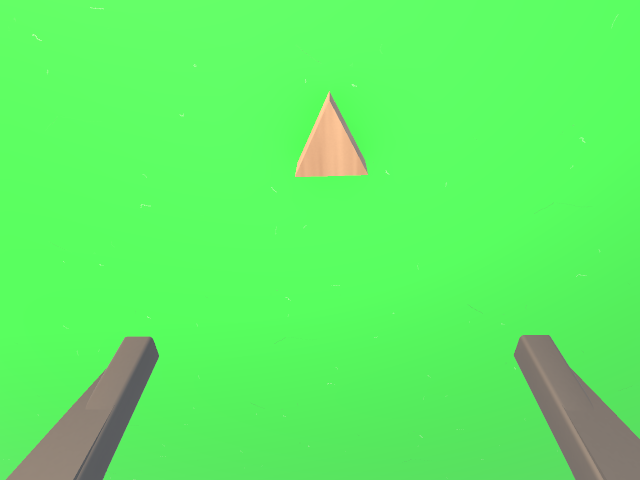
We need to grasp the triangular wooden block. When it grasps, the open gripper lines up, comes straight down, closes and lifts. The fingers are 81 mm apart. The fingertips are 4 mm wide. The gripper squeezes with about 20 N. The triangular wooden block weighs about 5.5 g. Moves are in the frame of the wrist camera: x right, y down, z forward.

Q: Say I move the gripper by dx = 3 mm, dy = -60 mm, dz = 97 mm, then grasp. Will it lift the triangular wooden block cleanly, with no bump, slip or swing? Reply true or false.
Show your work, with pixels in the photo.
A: Open fingertips: (246, 165) and (419, 162)
Their height above the table: 5 mm
Way in: clear.
The fingers overlap it by 13 mm from their tips.
Width at the pads: 32 mm
Once gripped, the pads press on it head-on.
Weight: about 5.5 g
Center of mass: (330, 145), 10 mm horizontally from the middle of where it's gripped
The pads can hold that.
Answer: true
